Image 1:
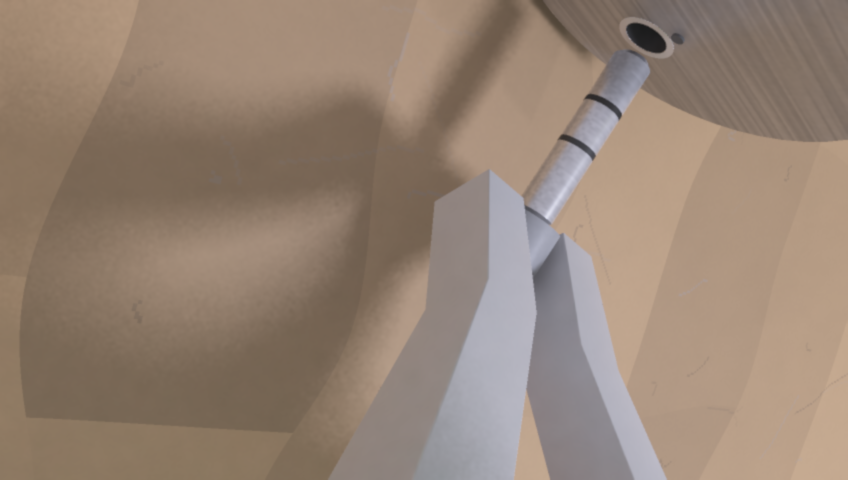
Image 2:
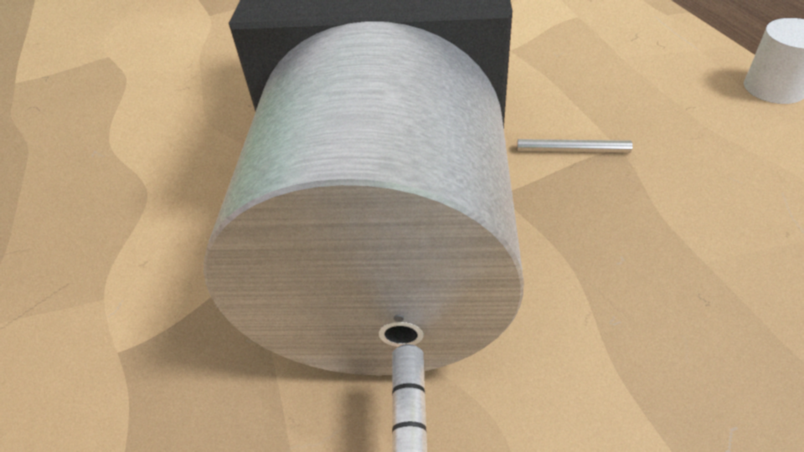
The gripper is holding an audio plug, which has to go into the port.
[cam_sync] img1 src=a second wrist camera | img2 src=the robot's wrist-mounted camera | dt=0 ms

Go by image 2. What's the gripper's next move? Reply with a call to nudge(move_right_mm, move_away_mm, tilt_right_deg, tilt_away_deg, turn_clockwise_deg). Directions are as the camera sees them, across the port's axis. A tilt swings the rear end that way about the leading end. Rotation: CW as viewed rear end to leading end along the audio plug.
nudge(-1.5, -1.2, -3, -1, 0)
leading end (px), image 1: (634, 58)
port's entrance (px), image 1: (646, 38)
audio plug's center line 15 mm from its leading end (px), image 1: (583, 138)
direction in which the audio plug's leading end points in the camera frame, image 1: [0.55, -0.84, 0.04]
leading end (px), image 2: (407, 349)
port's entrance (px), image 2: (401, 334)
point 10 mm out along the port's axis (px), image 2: (398, 378)
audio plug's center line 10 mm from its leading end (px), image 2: (408, 395)
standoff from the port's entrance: 2.7 mm
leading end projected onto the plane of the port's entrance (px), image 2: (408, 338)
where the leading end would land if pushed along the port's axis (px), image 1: (644, 44)
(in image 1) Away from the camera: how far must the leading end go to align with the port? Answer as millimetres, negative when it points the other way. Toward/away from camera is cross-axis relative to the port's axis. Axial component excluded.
-1.9
